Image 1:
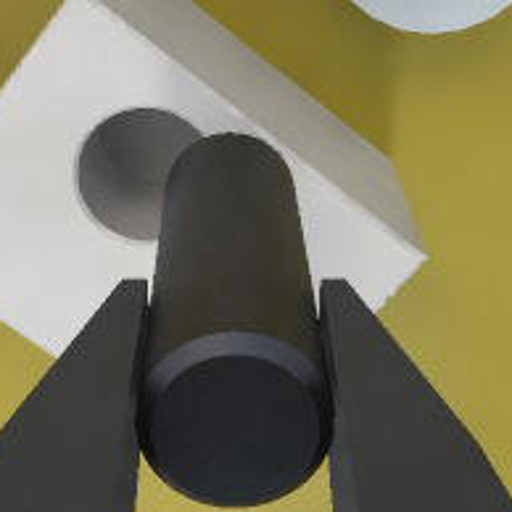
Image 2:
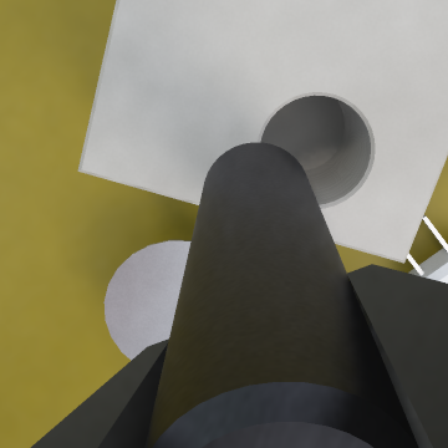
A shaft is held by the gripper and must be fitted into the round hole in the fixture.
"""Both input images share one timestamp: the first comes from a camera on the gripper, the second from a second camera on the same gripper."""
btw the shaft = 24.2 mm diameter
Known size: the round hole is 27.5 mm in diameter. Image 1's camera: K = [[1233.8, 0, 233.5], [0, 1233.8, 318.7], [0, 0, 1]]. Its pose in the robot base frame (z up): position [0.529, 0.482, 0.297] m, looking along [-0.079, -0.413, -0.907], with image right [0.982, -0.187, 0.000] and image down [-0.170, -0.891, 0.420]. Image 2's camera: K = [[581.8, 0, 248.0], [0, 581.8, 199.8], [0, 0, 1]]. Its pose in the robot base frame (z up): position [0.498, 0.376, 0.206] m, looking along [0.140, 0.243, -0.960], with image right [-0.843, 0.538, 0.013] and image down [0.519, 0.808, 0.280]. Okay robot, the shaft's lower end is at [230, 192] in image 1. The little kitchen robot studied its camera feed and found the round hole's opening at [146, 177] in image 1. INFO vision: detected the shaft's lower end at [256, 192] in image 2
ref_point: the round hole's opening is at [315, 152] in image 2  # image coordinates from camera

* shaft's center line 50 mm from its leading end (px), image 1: [232, 295]

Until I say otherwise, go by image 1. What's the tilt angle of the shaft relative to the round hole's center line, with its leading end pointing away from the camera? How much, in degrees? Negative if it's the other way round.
1

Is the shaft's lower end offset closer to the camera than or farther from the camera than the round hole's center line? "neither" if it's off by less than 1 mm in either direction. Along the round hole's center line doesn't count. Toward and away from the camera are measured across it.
closer

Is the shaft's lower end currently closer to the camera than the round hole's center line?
yes
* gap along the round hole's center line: 11.5 mm
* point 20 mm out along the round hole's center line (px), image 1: [139, 212]
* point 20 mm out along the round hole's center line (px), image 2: [327, 171]
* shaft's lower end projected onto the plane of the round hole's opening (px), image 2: [255, 179]
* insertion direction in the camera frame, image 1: [0.00, -0.42, 0.91]

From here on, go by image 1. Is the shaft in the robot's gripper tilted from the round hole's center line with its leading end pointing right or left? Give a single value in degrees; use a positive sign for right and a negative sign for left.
0
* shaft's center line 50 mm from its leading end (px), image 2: [264, 290]
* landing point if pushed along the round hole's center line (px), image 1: [230, 173]
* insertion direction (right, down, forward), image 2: [-0.01, -0.28, 0.96]

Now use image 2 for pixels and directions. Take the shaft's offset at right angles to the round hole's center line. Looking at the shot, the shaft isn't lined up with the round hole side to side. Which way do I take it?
Right

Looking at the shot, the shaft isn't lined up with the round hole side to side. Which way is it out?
Left
